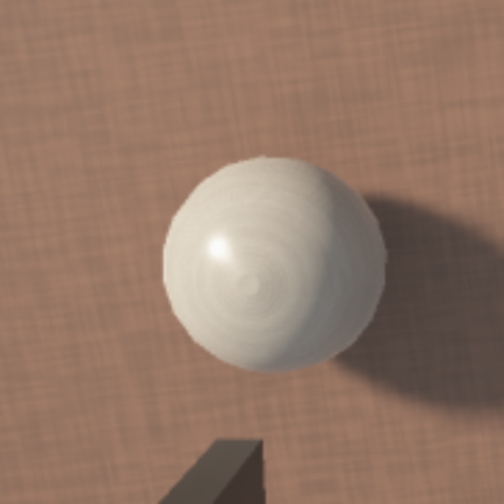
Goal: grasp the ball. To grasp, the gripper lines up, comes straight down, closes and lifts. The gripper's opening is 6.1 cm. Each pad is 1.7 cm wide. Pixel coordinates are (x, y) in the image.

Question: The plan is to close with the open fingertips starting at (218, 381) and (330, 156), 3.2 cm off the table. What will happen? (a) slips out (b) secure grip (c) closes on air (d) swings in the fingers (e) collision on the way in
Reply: b
